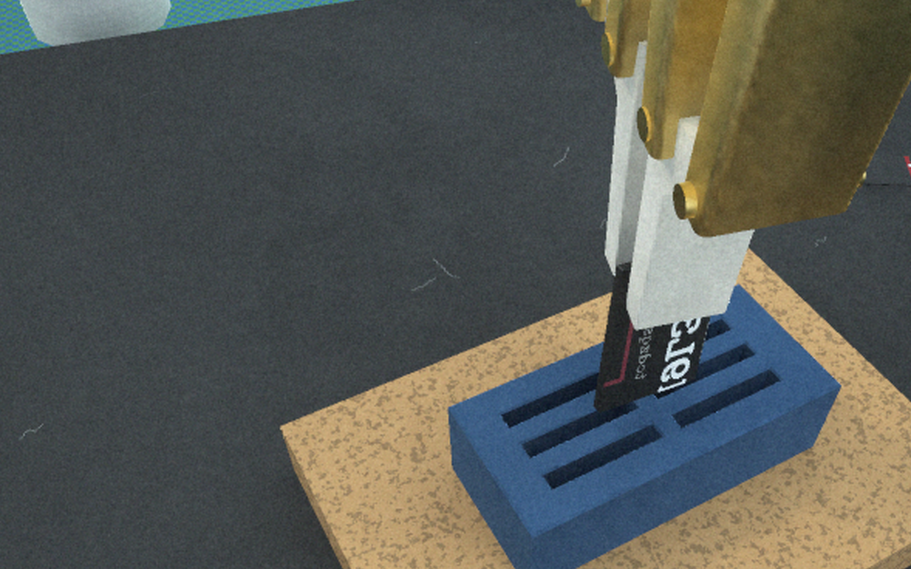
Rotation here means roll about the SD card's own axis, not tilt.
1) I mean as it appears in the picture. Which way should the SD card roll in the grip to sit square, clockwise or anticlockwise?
clockwise
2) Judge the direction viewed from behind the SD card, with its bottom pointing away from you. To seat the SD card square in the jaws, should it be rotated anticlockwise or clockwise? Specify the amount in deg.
clockwise, 16 deg
